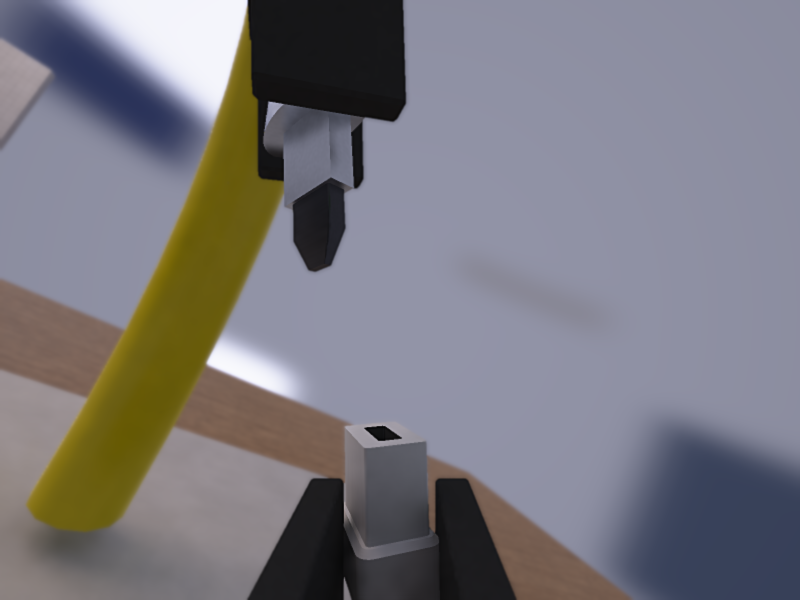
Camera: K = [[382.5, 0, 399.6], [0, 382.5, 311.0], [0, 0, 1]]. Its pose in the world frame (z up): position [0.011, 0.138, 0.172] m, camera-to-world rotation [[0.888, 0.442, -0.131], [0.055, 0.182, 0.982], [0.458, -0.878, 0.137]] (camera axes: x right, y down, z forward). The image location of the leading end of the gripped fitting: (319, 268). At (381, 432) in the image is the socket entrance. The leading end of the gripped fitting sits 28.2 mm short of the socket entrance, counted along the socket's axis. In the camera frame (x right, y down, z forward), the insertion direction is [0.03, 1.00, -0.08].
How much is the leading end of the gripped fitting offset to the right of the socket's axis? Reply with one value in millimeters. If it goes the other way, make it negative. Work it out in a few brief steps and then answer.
Leading end at (319, 268), socket at (381, 432)
Gap along the axis ≈ 28.2 mm
Pushed straight in, it lands at (321, 439)
Its miss has a component of 60.4 px left
Scale that way ≈ 6.04 px/mm
Offset = 60.4 / 6.04 = 10.0 mm
Answer: -10.0
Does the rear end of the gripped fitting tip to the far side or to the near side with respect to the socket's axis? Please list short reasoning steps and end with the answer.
Leading end at (319, 268)
30 mm back along its center line: (315, 113)
If it were straight, that would be at (317, 99)
The difference has a component of 13.6 px to the far side
At about 3.44 px/mm, that's 13.6 / 3.44 = 4.0 mm
Its rear end leans asin(4.0 / 30) = 8° that way, so its leading end points to the near side
Answer: far side
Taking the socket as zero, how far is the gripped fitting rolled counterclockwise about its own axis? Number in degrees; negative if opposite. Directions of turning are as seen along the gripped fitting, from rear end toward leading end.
31
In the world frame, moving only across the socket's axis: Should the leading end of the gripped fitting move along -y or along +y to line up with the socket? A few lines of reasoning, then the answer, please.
Move right ≈ 10.0 mm, along [0.86, 0.18, 0.49]
Move to the far side ≈ 2.1 mm, along [-0.21, 0.98, 0.00]
y: 10.0 × 0.18 + 2.1 × 0.98 = 3.9 mm
Answer: +y
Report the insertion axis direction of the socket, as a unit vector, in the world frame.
[0.48, 0.10, -0.87]
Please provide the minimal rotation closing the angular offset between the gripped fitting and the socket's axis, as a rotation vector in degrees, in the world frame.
[6, 3, 4]
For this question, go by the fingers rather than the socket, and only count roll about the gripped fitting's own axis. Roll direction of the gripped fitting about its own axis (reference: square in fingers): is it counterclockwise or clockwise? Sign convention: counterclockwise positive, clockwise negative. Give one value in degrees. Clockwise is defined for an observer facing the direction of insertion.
31
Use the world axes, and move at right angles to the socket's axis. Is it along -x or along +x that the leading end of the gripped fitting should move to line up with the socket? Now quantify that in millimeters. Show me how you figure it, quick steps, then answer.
Move right ≈ 10.0 mm, along [0.86, 0.18, 0.49]
Move to the far side ≈ 2.1 mm, along [-0.21, 0.98, 0.00]
x: 10.0 × 0.86 + 2.1 × -0.21 = 8.2 mm
Answer: 8.2 mm +x
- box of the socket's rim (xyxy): [363, 425, 403, 441]
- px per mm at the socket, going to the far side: 1.4
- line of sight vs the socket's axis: 77°
